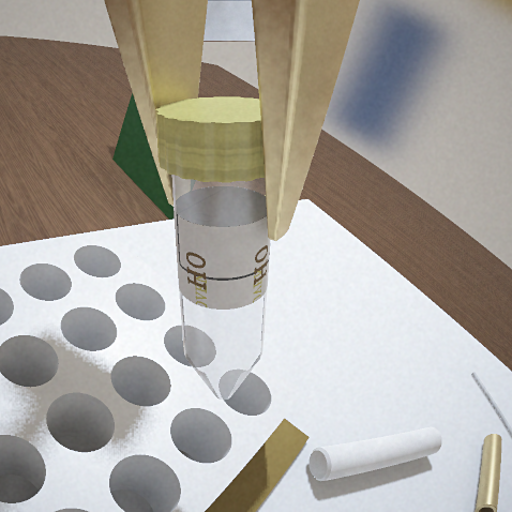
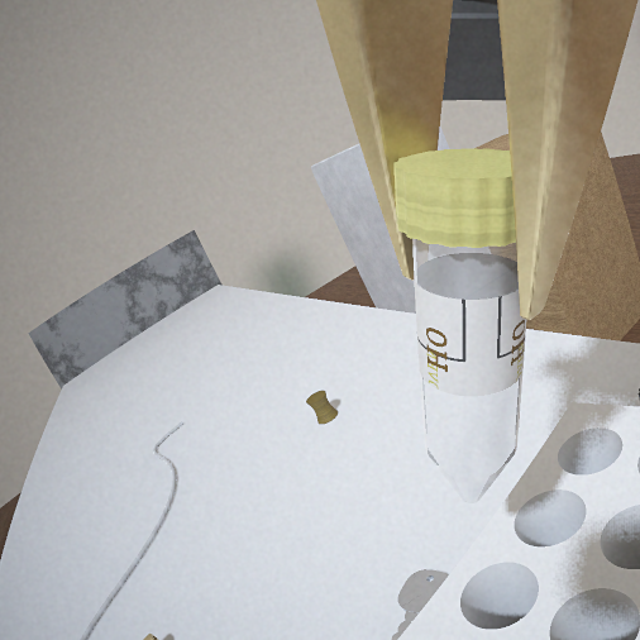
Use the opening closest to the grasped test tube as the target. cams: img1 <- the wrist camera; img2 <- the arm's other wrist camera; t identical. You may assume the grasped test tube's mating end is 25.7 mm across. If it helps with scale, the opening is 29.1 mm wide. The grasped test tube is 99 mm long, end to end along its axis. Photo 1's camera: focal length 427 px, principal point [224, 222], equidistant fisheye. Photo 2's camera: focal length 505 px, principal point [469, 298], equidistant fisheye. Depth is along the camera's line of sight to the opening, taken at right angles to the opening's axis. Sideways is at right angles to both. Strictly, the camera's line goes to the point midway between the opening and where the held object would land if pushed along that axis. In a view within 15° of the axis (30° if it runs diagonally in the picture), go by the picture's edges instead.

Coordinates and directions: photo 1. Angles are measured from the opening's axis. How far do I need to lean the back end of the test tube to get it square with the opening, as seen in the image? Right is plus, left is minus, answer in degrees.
21°
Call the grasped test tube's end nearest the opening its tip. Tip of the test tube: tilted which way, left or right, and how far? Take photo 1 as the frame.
21° to the right
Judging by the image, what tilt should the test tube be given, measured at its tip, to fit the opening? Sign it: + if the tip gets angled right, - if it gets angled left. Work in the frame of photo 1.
-21°
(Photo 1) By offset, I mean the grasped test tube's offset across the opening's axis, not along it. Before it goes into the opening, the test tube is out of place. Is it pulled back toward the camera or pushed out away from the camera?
Pulled back
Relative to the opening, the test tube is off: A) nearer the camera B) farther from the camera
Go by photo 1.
A
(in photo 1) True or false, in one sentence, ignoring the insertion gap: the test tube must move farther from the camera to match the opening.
True, it must move farther from the camera.
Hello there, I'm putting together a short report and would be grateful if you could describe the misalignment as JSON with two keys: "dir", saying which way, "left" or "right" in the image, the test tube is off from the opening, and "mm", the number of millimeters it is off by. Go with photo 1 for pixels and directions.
{"dir": "left", "mm": 2}
